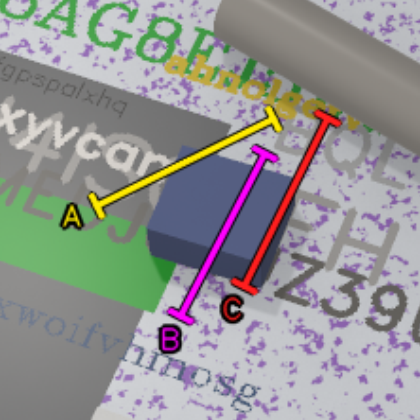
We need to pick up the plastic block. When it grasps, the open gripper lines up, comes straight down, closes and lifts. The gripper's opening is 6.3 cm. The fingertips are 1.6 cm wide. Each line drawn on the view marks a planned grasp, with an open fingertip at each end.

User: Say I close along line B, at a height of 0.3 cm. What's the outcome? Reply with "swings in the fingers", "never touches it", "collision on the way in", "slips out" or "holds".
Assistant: holds
